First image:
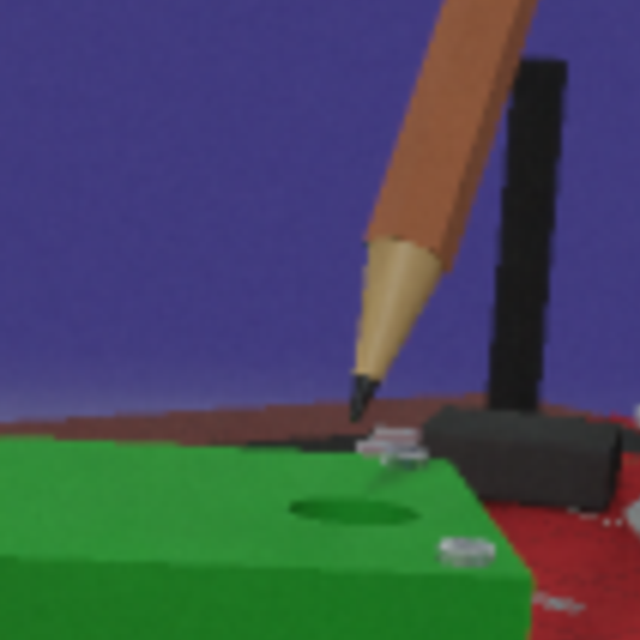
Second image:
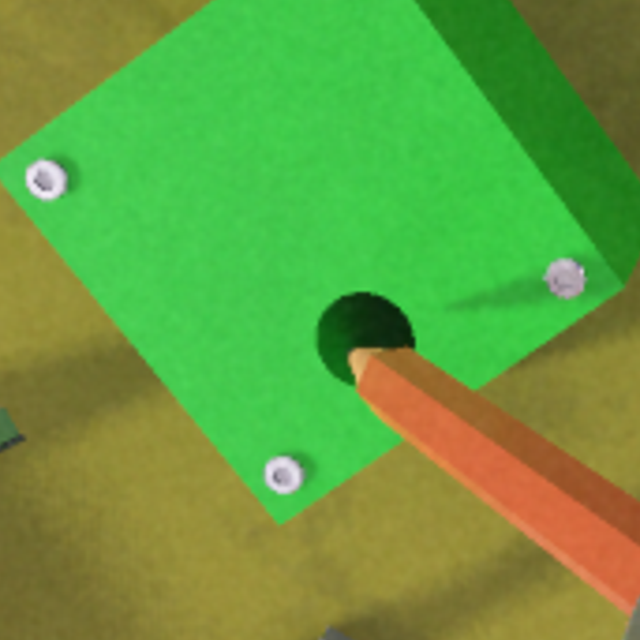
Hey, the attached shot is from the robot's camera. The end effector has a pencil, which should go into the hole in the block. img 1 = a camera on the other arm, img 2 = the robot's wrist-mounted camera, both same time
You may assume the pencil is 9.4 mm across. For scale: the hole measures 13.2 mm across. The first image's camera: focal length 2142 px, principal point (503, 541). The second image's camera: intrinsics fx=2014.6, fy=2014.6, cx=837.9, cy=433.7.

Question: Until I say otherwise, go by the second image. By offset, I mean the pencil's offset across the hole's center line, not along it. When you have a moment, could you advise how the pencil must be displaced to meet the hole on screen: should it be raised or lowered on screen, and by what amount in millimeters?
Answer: Lowered, 0.8 mm
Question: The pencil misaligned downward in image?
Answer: No
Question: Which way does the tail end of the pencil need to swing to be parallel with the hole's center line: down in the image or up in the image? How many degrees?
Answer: 0°
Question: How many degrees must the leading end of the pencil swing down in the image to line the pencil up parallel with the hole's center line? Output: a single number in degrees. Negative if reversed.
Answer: 0
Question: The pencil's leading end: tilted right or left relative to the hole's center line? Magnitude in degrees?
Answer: left, 29°
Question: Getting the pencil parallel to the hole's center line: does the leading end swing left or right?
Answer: right
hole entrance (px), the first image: (354, 511)
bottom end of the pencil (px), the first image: (353, 421)
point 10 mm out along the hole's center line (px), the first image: (360, 412)
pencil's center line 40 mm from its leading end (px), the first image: (468, 70)
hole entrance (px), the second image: (365, 340)
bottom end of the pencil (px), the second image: (350, 350)
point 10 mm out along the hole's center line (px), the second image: (347, 359)
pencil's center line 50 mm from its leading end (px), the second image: (484, 448)
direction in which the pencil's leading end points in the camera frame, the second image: [-0.49, -0.25, 0.84]
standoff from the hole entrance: 9.0 mm
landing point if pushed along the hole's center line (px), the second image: (366, 334)
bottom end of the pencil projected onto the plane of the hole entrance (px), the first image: (347, 509)
